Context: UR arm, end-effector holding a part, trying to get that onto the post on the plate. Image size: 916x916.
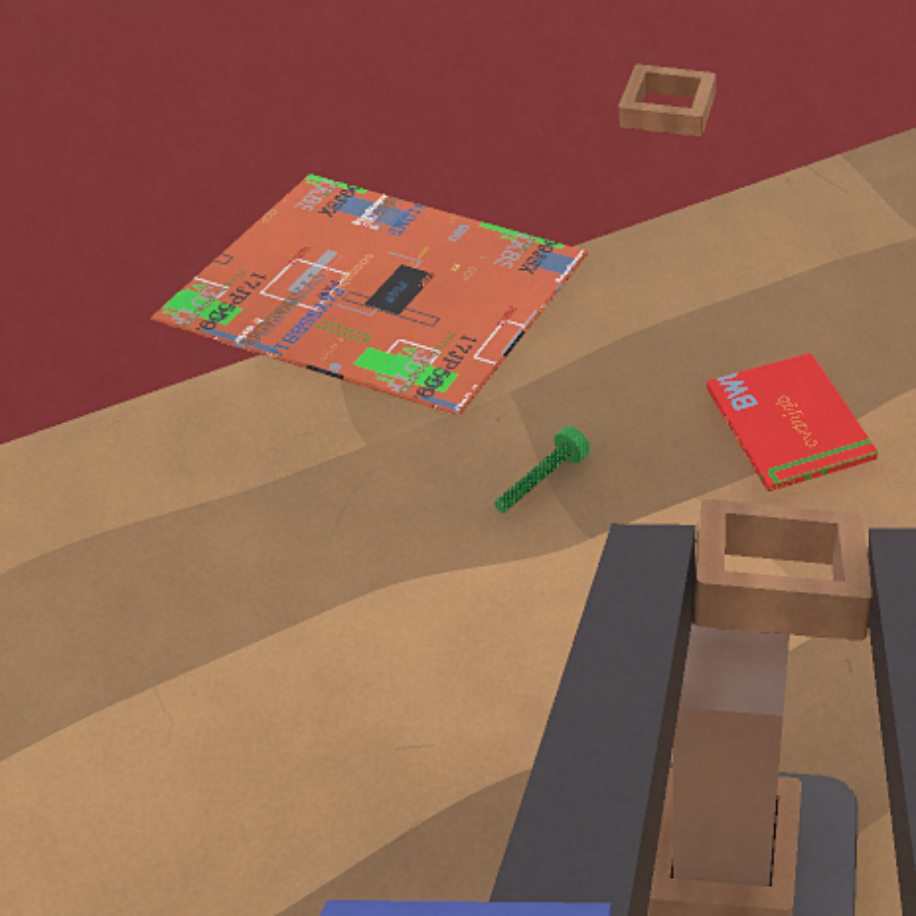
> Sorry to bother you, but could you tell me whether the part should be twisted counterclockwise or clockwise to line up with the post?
Clockwise
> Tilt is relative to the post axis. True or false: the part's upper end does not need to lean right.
true
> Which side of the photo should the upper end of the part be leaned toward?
The left.
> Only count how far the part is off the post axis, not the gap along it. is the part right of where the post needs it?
yes
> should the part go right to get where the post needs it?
no
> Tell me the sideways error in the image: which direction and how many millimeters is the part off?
Right, 5.2 mm
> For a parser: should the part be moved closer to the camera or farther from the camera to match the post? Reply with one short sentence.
It should be moved closer to the camera.
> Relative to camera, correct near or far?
Near
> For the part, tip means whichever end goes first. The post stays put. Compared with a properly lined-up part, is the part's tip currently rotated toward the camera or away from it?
The tip is rotated 20° toward the camera.
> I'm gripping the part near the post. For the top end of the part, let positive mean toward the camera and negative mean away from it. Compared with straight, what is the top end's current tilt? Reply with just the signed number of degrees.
-20
